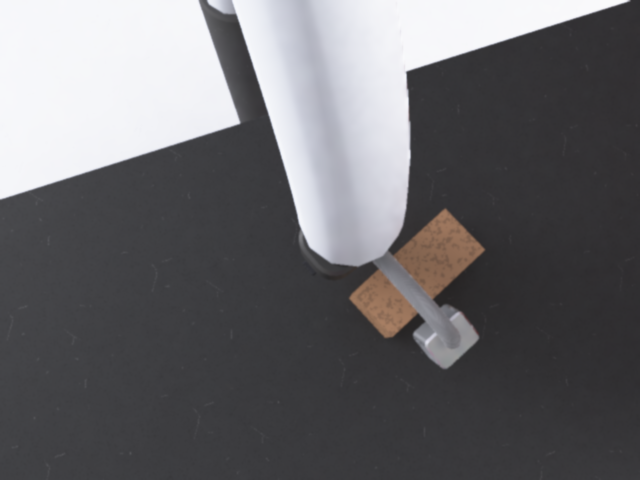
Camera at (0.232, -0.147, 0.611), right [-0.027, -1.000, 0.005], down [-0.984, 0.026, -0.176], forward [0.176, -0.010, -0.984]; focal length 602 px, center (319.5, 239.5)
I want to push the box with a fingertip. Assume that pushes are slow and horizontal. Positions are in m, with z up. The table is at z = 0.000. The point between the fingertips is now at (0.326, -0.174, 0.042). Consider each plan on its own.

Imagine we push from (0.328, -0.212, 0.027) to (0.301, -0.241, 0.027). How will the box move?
It slides along with almost no turn.

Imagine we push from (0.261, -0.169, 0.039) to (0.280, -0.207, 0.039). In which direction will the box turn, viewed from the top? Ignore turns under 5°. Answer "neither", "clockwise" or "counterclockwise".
neither

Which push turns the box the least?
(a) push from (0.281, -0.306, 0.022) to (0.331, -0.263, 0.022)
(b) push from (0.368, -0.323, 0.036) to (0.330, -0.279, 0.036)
(b)

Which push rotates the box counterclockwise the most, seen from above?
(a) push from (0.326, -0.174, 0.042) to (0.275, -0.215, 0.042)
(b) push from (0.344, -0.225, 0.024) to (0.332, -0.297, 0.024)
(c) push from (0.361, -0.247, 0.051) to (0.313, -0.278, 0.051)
(a)
